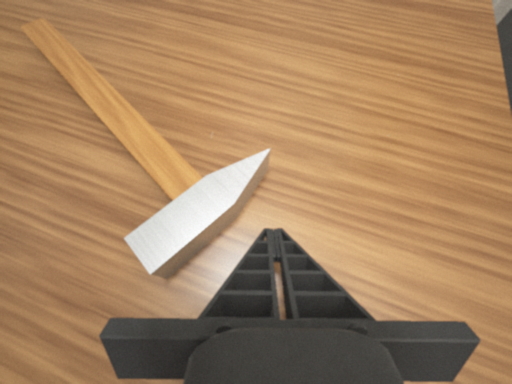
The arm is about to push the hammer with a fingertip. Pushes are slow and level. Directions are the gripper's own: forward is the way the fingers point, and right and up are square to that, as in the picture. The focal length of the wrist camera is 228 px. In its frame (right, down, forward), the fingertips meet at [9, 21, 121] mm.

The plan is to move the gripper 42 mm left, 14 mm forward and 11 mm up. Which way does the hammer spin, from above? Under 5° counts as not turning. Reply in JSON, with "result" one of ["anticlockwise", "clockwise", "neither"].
{"result": "neither"}

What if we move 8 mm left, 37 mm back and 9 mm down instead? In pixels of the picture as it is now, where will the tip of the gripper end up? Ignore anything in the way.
[258, 302]

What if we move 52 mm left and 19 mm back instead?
[162, 253]
